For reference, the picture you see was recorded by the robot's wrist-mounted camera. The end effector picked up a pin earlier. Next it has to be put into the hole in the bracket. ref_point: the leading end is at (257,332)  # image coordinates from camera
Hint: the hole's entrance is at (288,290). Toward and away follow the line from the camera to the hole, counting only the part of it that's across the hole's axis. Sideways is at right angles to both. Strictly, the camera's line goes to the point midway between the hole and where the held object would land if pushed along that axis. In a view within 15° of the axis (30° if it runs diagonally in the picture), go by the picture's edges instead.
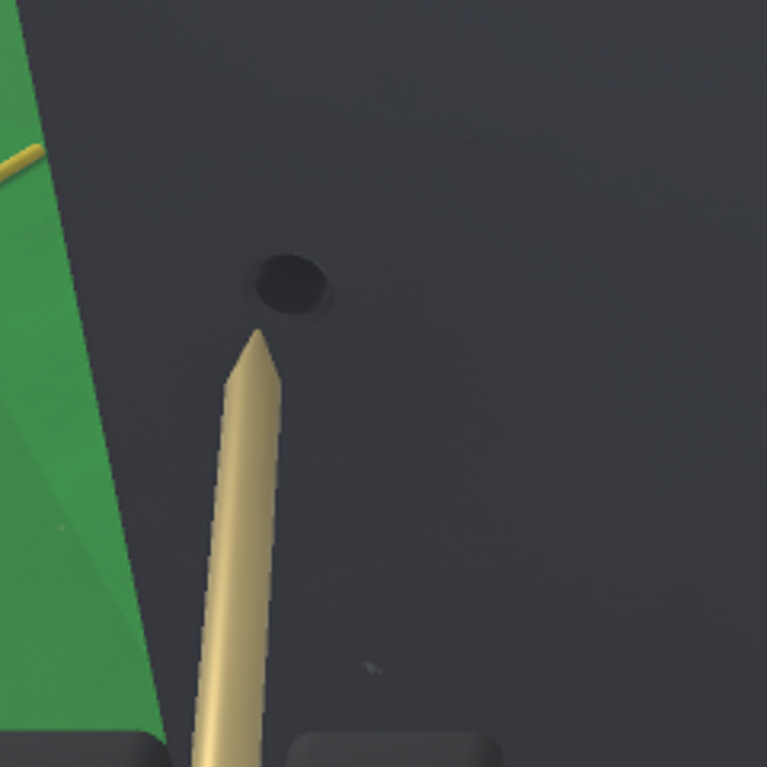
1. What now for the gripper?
Swing the pin's tail end 11° to the left, pivoting on its leading end. Move the pin 0.8 mm to the right and 1.2 mm toward the viewer. Then slide it straight in.
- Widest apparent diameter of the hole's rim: 75 px
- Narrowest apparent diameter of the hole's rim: 59 px
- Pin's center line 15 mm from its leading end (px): (243,524)
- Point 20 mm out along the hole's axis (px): (203,521)
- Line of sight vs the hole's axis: 38°
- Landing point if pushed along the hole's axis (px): (269,300)
